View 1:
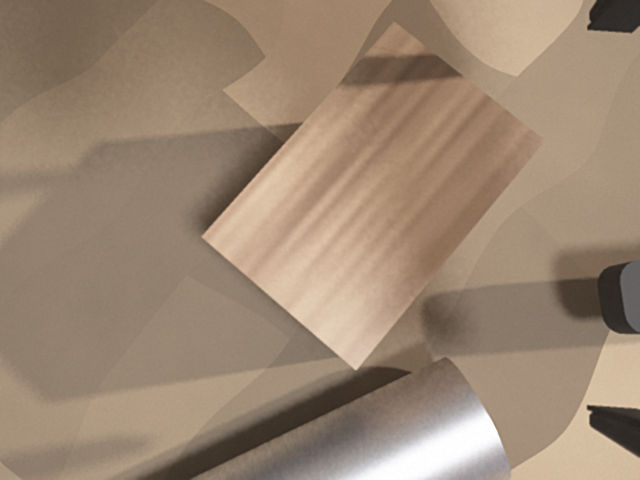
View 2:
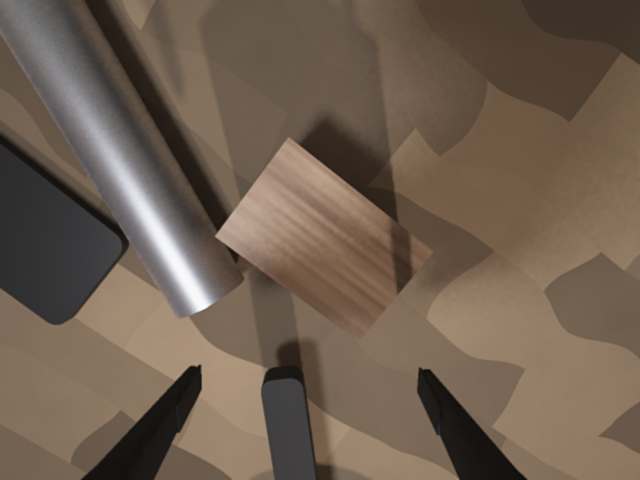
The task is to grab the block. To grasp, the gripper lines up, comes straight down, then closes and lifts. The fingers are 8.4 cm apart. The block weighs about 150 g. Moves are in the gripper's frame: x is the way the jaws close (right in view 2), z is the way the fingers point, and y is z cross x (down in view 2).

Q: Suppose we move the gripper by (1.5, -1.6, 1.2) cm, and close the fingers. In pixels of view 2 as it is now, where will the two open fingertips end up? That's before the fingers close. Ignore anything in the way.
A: (246, 325) and (448, 328)

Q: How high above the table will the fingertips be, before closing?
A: 7.0 cm

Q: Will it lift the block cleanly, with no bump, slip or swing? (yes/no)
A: no
